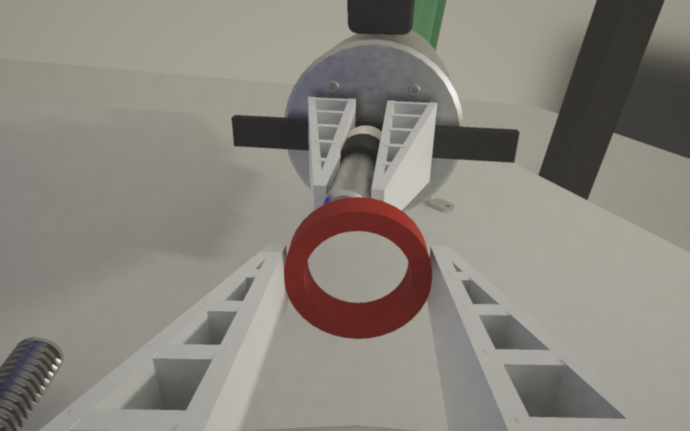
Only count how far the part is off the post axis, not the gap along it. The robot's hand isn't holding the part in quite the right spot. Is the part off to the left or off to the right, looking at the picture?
It's off to the right.
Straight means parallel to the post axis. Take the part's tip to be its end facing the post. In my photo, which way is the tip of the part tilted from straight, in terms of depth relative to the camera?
Away from the camera
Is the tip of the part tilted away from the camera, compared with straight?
Yes
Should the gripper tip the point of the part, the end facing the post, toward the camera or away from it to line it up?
Toward the camera
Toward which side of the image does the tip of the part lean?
Left
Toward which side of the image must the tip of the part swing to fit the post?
Right
